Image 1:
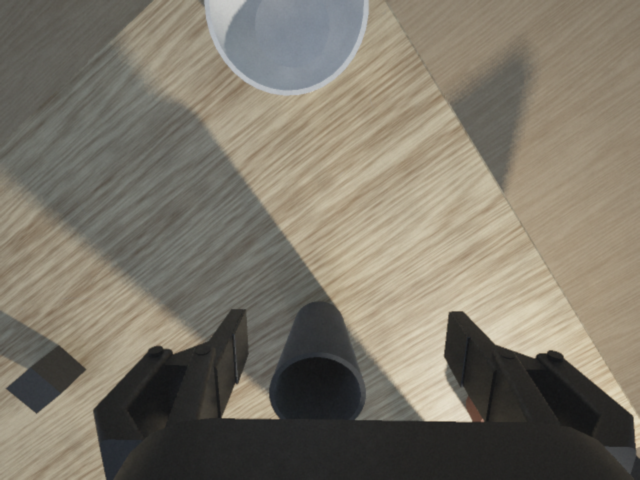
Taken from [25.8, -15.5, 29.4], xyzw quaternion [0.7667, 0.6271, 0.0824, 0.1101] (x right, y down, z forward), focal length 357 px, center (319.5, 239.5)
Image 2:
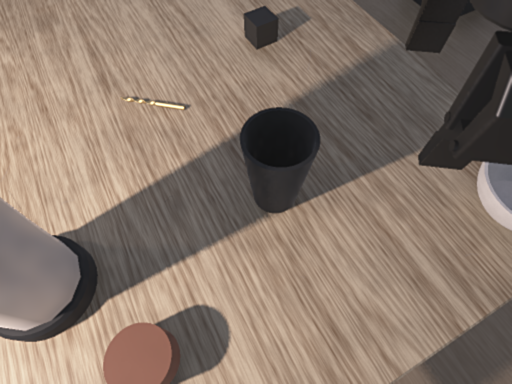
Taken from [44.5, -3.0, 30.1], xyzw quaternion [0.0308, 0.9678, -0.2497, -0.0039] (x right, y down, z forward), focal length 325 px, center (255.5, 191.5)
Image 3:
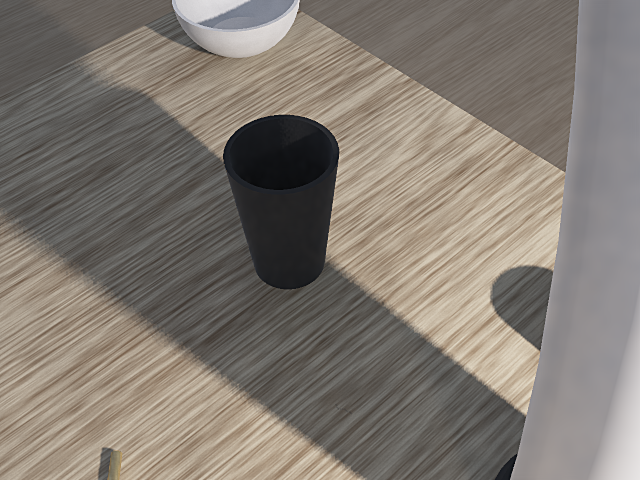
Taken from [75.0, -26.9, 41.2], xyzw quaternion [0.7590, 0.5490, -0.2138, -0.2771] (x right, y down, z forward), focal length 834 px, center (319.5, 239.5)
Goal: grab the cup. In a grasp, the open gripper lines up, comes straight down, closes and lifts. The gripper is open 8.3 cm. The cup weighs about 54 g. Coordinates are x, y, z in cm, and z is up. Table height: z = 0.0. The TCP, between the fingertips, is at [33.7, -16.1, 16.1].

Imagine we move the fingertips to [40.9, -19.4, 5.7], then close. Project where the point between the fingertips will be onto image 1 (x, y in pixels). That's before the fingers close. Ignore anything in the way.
[313, 351]

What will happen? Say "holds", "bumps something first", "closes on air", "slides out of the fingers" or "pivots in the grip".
holds
